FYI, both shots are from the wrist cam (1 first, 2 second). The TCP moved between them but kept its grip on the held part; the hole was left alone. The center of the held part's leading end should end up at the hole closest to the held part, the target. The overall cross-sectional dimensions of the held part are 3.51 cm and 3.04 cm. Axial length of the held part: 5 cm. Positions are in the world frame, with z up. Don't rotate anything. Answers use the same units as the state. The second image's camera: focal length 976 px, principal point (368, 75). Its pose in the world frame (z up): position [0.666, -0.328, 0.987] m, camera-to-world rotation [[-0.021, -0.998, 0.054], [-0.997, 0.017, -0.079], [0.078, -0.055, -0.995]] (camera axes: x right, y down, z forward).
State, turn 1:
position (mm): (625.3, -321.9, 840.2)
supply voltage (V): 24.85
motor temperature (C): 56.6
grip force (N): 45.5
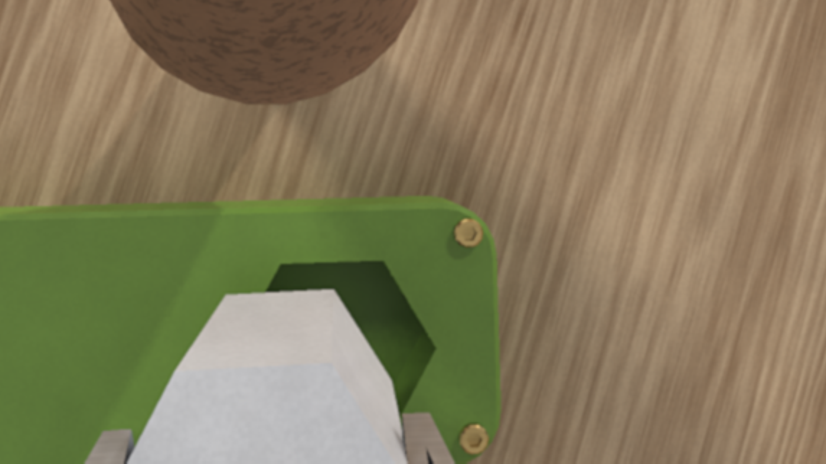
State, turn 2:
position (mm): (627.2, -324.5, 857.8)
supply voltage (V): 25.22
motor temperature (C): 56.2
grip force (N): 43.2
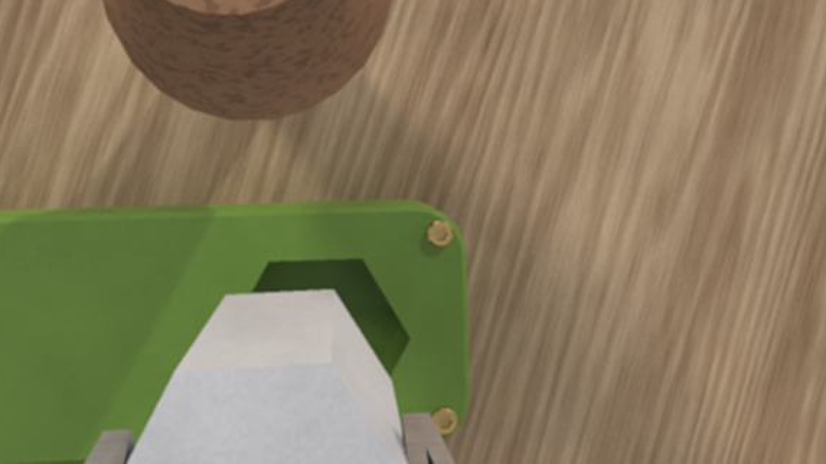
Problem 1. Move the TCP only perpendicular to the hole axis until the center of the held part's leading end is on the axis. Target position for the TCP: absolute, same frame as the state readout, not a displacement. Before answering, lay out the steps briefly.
Now at (627.2, -324.5, 857.8)
Move by (-0.3, -6.2, 0.0)
x: 627.2 - 0.3 = 626.9
y: -324.5 - 6.2 = -330.7
z: 857.8 + 0.0 = 857.8
So: (626.9, -330.7, 857.8)
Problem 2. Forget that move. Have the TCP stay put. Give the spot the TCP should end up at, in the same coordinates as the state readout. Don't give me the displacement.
(627.2, -324.5, 857.8)
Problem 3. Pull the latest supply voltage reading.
25.22 V
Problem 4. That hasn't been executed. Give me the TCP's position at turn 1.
(625.3, -321.9, 840.2)
